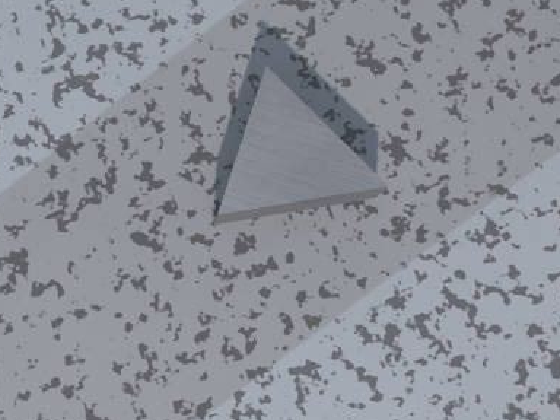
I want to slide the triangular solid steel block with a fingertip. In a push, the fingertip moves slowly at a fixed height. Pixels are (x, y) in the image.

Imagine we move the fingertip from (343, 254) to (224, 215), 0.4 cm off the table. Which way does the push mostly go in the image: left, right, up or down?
left

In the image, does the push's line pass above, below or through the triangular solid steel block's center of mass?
Below it

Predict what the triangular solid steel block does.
It slides, and turns clockwise by about 20° (seen from above).
